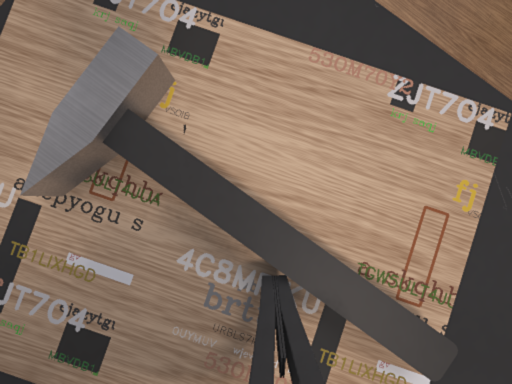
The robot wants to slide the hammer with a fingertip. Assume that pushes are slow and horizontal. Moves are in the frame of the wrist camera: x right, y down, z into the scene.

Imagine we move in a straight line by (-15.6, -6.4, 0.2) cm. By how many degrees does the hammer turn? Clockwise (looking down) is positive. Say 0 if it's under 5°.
18
